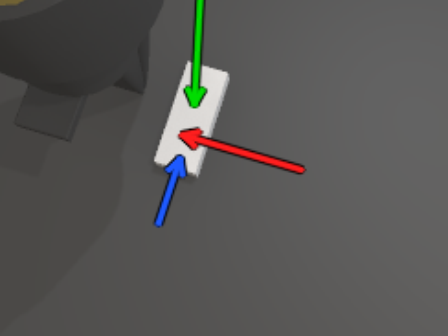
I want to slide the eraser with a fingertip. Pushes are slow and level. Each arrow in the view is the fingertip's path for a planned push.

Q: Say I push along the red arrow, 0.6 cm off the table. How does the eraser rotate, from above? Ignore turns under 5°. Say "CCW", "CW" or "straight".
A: CW
